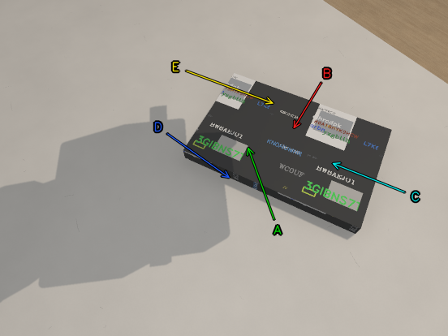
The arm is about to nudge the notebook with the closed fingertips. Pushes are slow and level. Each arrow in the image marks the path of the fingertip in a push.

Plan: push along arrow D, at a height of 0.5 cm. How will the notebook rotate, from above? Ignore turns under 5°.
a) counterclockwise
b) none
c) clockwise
a
